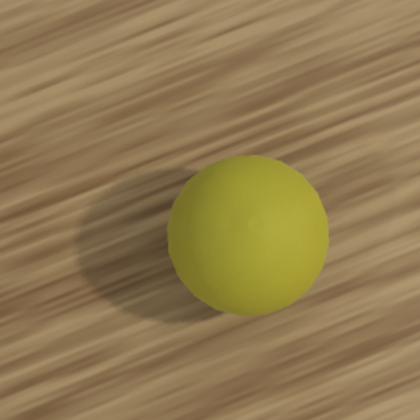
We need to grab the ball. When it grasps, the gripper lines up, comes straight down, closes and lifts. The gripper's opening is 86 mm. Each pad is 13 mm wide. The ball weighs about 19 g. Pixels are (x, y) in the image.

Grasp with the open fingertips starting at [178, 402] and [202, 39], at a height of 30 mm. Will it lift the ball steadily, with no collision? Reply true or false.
false
